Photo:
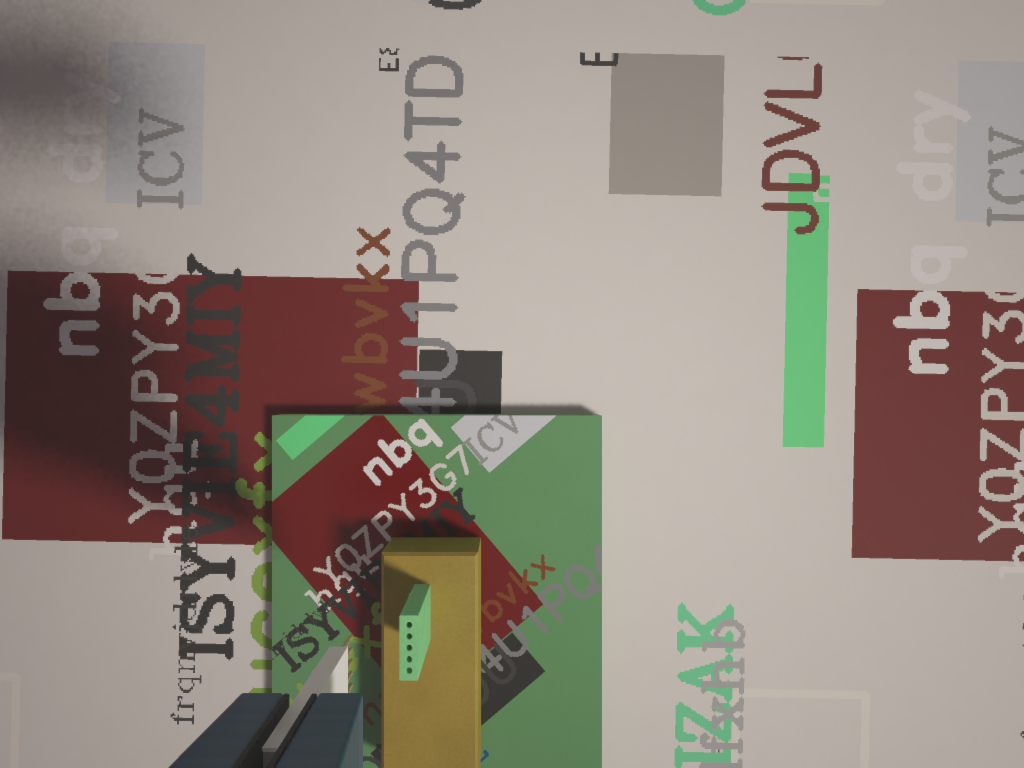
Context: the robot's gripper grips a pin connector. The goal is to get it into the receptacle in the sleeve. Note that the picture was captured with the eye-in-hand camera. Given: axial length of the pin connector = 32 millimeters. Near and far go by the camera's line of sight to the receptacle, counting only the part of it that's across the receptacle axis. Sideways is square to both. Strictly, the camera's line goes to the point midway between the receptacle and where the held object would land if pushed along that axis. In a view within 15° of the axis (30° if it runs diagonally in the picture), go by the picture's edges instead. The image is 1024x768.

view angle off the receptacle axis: 32 degrees
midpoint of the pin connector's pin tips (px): [350, 660]
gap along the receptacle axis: 6.3 mm
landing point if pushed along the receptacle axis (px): [360, 643]
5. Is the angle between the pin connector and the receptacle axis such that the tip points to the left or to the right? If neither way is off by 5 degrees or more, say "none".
none
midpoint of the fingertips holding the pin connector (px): [300, 750]
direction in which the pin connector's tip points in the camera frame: [0.00, 0.00, 1.00]
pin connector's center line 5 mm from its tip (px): [341, 676]
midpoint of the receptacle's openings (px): [408, 647]
